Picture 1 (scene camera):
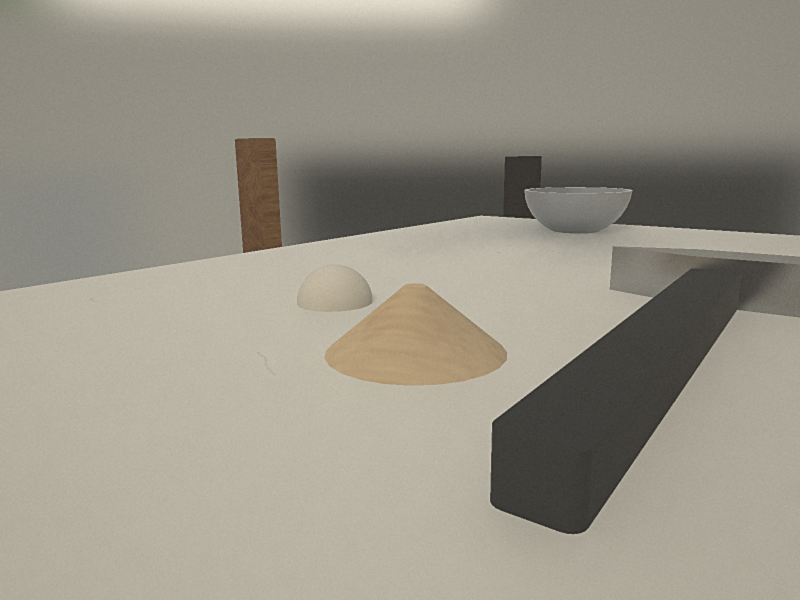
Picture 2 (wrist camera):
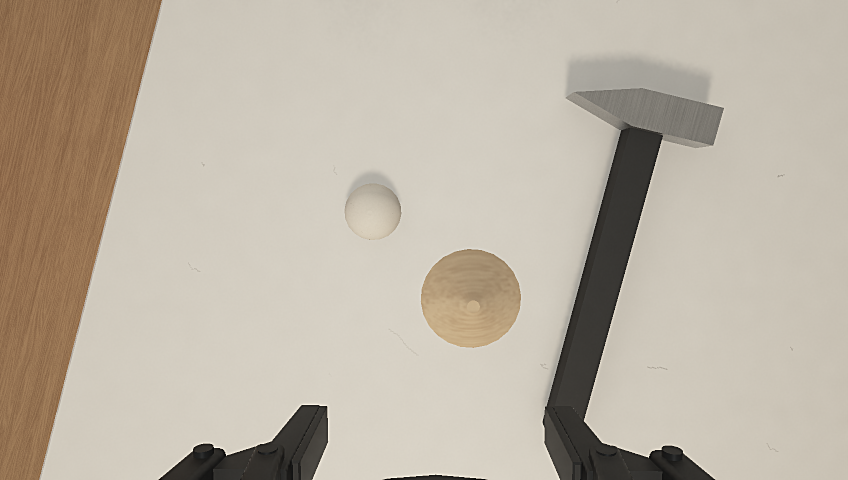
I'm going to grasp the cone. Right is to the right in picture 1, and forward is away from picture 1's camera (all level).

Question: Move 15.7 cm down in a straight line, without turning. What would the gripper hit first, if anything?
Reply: The cone
